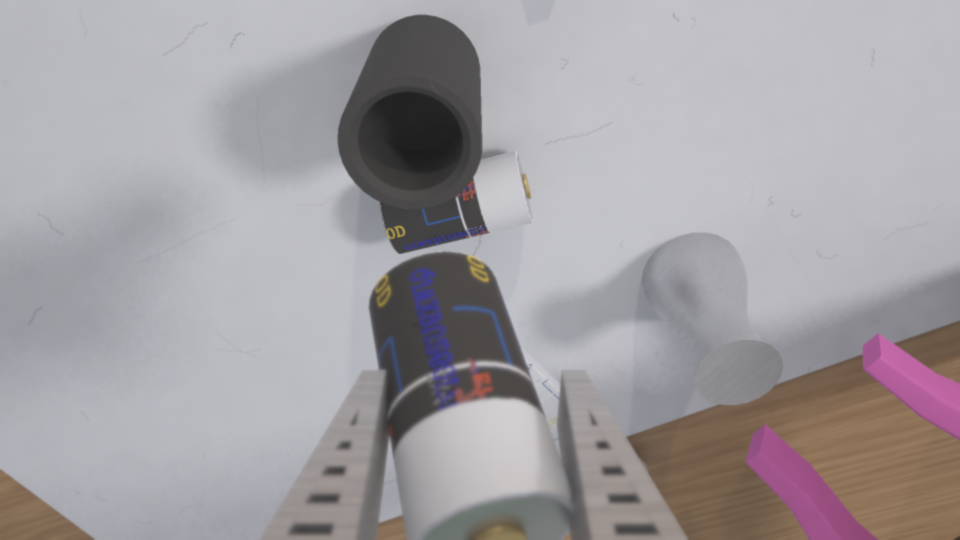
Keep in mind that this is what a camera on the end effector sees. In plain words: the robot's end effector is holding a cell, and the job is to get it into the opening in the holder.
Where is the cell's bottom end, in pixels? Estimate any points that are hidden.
[433, 298]
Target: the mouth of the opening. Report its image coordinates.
[410, 146]
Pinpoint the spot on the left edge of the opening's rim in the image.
[356, 138]
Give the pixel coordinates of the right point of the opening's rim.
[462, 154]
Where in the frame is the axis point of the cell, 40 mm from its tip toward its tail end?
[480, 478]
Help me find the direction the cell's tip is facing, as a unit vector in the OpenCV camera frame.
[-0.22, -0.69, 0.69]
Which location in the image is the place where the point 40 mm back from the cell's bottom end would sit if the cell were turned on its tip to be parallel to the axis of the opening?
[421, 453]
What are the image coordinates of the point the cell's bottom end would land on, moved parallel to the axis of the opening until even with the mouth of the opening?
[444, 172]
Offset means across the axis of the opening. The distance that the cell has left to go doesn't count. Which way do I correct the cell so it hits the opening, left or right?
left
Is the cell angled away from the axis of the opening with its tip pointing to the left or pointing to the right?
left
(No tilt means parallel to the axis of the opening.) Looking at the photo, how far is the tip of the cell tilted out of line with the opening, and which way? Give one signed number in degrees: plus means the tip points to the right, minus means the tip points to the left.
-15°
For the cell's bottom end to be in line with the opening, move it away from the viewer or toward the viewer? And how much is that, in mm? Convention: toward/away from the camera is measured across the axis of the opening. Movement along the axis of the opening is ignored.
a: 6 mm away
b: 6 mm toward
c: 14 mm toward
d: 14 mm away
b
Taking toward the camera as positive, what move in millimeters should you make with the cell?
6 mm
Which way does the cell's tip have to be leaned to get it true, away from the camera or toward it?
Away
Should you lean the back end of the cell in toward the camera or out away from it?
toward
